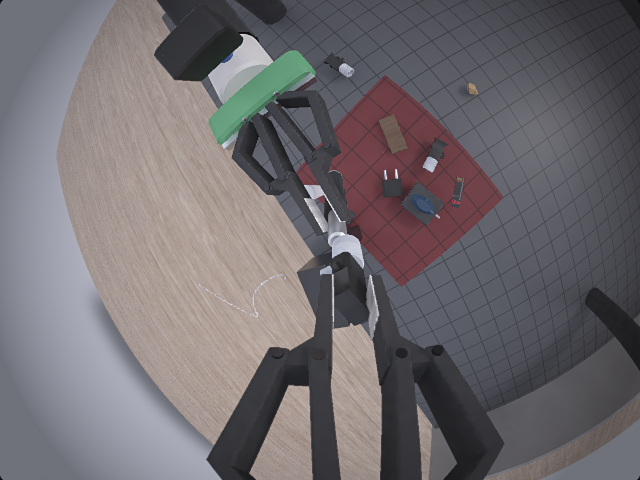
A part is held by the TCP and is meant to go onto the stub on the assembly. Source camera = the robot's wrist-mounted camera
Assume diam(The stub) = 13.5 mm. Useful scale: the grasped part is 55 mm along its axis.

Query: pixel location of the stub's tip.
[338, 241]
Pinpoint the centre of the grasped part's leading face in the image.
[346, 246]
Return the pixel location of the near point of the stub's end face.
[337, 235]
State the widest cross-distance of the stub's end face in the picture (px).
15 px
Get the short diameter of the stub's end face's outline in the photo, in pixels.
13 px
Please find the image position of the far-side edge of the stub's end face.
[338, 248]
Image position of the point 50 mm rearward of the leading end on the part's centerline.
[351, 301]
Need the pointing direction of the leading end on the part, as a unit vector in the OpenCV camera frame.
[0.03, -0.54, 0.84]
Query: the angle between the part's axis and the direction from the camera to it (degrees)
34°
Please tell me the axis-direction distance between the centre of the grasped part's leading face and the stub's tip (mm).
2.0 mm
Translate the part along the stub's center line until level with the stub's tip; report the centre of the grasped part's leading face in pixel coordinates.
[345, 245]
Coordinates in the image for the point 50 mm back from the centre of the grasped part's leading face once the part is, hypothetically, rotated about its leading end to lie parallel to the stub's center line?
[351, 300]
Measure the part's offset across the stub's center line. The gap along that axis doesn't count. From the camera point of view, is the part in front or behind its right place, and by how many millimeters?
Behind, 3.1 mm
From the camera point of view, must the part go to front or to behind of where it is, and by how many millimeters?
To front, 3.1 mm
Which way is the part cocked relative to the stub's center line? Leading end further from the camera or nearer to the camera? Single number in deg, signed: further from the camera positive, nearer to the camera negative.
-1
